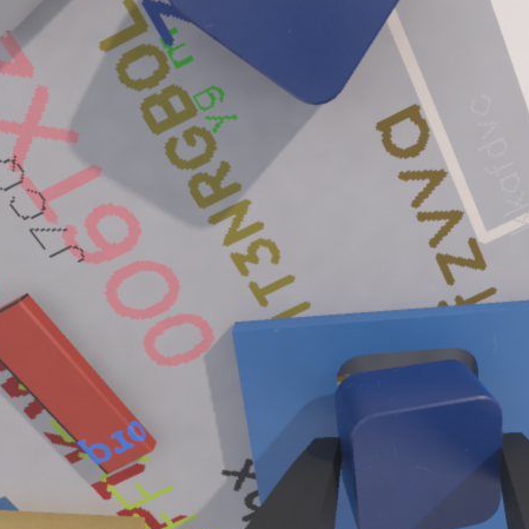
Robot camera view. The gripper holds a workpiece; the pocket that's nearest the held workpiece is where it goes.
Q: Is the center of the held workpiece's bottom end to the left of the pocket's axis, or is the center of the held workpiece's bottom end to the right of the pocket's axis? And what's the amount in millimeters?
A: 1.9 mm left
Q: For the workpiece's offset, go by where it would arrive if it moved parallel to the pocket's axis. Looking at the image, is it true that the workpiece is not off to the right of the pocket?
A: Yes
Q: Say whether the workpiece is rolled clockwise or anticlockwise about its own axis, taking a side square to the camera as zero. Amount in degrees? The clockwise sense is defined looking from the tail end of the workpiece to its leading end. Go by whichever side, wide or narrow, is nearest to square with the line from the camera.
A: 22° clockwise
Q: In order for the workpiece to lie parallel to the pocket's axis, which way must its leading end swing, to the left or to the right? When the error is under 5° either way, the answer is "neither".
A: right
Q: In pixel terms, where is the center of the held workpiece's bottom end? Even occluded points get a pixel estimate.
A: (405, 427)
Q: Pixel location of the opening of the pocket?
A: (409, 413)
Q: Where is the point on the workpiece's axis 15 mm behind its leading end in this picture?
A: (421, 455)
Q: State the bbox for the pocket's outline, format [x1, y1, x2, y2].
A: [334, 345, 478, 476]
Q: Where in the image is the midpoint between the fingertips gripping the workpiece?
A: (418, 442)
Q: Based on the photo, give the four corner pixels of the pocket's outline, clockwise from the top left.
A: (334, 357), (478, 345), (476, 463), (345, 476)
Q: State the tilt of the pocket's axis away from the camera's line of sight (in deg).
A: 32
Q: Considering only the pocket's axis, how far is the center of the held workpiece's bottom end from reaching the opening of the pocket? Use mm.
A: 6.1 mm
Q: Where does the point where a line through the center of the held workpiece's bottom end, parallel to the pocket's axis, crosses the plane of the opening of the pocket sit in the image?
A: (403, 415)
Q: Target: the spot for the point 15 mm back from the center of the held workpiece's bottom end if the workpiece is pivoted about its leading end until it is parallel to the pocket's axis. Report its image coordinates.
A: (413, 459)
